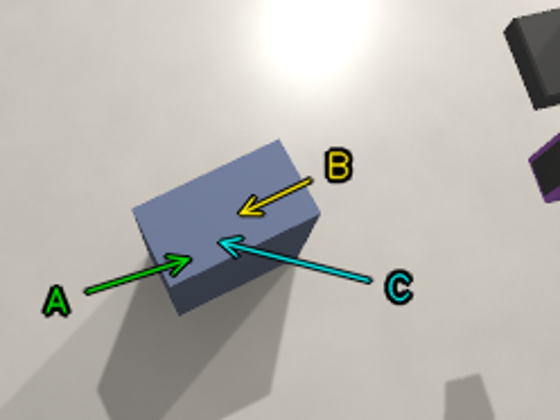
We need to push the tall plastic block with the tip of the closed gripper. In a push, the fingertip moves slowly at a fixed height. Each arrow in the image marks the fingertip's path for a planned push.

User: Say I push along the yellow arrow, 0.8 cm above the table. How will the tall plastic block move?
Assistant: It slides, and turns counterclockwise by about 10° (seen from above).
